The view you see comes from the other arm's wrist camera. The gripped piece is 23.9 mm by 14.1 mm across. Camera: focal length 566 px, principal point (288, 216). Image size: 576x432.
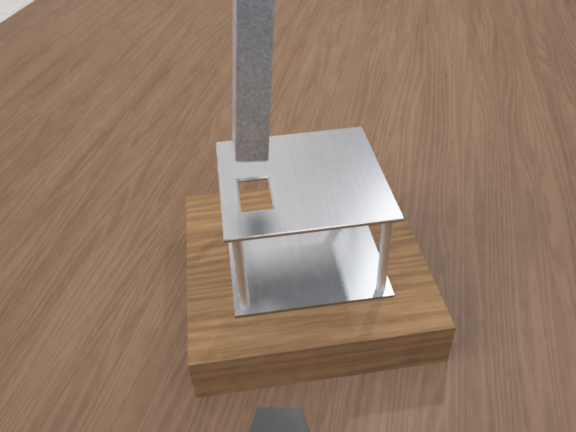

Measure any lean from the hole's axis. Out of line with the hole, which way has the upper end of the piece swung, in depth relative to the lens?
Away from the lens
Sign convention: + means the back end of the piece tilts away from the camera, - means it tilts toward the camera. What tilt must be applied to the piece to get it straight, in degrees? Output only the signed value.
-10
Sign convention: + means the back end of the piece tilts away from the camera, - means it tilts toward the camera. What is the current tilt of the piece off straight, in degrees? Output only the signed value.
+10
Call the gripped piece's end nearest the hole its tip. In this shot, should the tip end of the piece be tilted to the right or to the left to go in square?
It should be tilted to the right.
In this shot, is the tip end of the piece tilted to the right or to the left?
It's tilted to the left.
